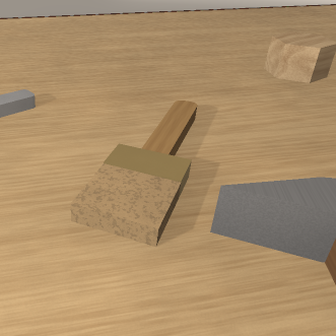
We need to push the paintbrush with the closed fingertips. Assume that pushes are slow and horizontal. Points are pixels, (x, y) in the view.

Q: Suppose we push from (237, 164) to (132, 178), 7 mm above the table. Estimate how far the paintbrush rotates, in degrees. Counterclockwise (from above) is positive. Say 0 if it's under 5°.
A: -20
